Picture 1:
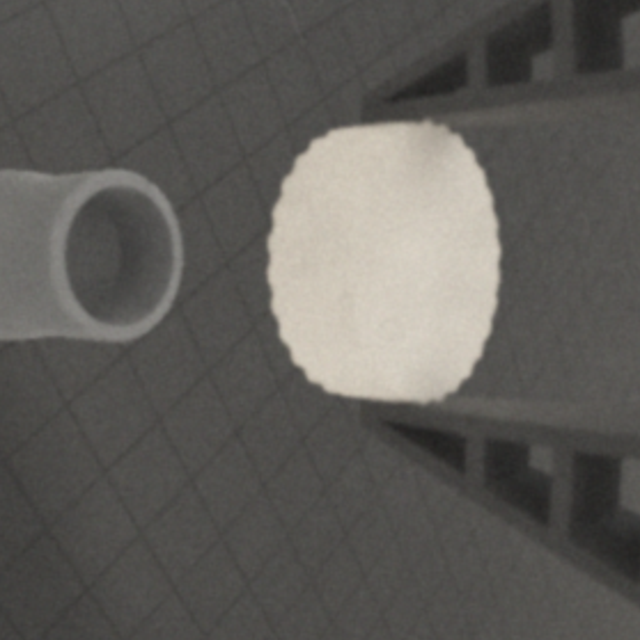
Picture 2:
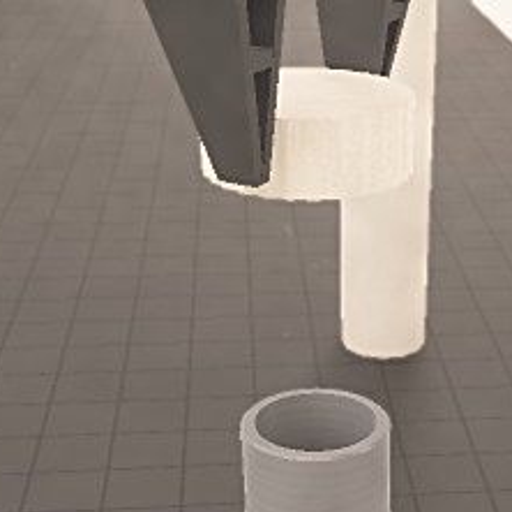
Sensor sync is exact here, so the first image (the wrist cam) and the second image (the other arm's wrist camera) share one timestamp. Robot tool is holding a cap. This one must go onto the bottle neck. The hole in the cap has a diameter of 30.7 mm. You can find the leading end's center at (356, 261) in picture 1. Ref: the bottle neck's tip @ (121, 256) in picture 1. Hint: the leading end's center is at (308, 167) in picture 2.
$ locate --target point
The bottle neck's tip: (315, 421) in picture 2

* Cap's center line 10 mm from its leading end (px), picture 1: (420, 262)
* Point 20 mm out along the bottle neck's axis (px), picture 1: (205, 256)
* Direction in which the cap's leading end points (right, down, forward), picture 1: [-0.77, 0.00, 0.64]
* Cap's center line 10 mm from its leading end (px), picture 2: (306, 105)
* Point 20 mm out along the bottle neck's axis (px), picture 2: (313, 324)
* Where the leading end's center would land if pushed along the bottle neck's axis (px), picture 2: (314, 419)
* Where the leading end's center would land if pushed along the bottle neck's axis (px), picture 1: (124, 259)

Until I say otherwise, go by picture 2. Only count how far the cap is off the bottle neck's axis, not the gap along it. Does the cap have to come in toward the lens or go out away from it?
in
